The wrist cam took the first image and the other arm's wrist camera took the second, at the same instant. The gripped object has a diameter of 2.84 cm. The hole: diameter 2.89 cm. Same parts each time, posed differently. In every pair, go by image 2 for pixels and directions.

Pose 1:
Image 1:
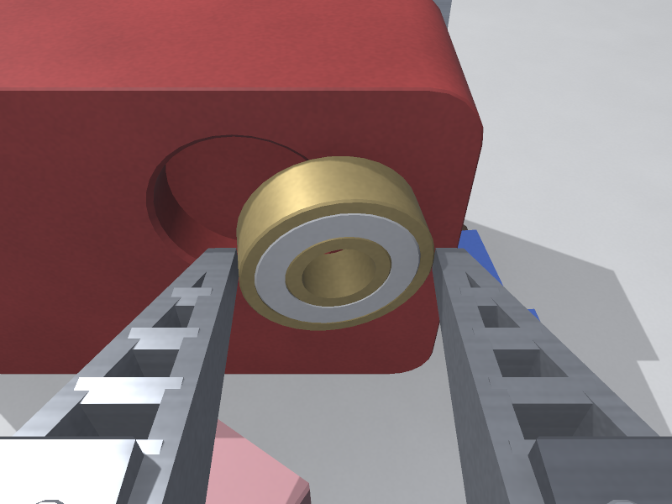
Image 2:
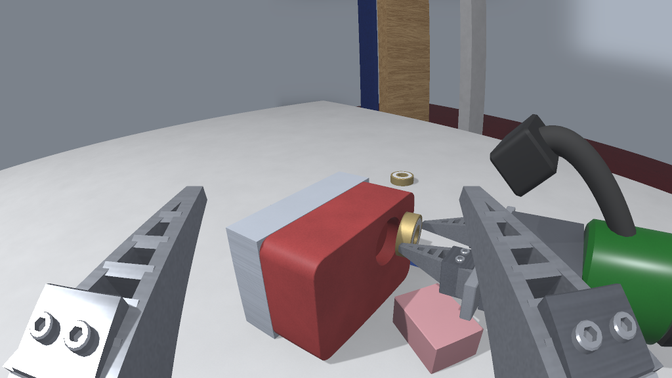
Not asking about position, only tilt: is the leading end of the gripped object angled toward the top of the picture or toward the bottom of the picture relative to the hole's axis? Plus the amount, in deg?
3° down

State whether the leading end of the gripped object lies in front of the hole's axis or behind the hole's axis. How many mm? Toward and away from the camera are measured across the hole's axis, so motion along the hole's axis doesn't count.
11.2 mm behind

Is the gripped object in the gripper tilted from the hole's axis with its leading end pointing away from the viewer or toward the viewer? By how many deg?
9° toward

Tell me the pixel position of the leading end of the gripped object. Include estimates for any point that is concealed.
x=402, y=233

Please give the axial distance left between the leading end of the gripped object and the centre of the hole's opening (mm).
2.6

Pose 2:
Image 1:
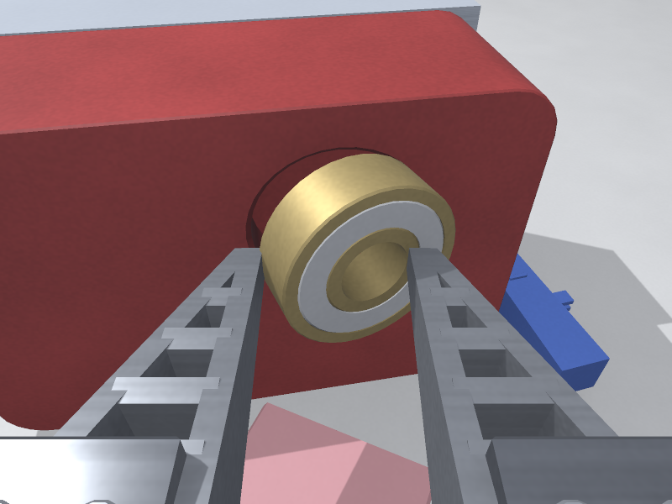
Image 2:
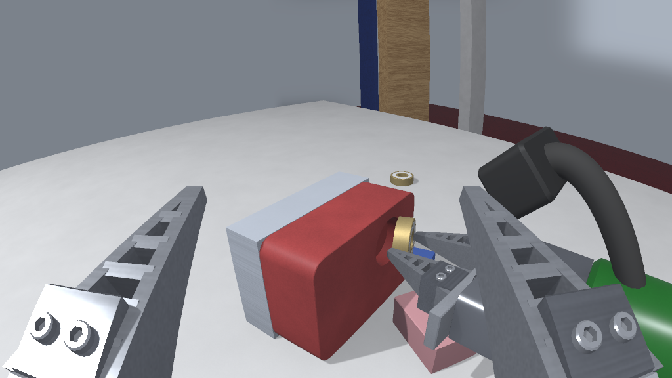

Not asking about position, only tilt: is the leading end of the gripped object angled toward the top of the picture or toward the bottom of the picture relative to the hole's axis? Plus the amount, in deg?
10° down

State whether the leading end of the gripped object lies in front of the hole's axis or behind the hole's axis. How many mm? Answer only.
1.5 mm in front

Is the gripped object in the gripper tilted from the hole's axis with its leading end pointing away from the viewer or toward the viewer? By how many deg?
14° toward

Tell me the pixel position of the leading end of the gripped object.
x=397, y=239

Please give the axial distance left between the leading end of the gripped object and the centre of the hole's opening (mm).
5.5

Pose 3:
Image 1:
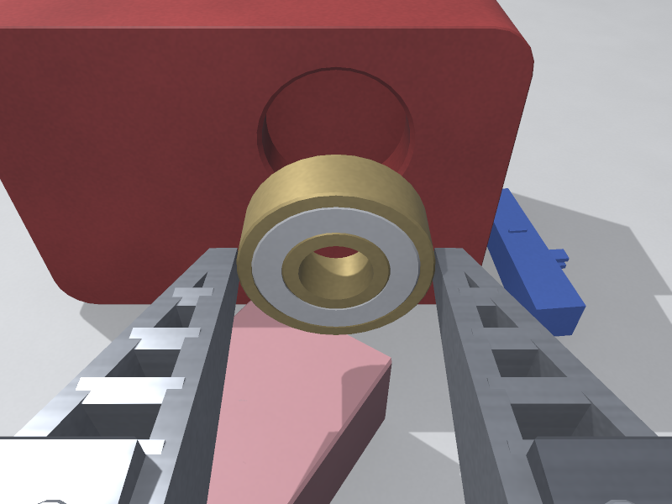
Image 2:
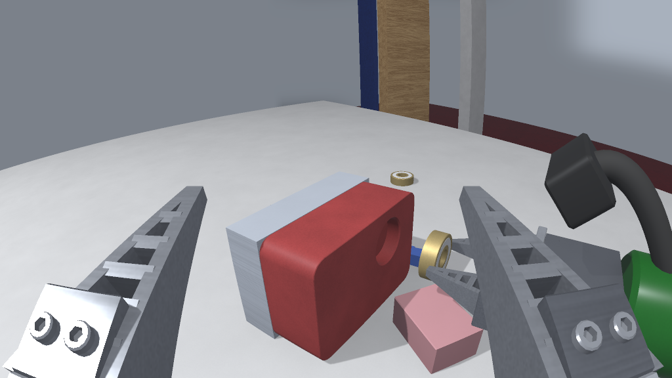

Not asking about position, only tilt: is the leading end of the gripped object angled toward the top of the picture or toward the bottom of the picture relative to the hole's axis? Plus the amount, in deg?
0°

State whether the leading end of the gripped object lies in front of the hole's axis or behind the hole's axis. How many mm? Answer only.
0.0 mm

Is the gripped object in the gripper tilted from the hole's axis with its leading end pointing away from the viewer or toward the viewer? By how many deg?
0°

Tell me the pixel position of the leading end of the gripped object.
x=428, y=253

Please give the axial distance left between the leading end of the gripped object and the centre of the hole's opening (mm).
26.6
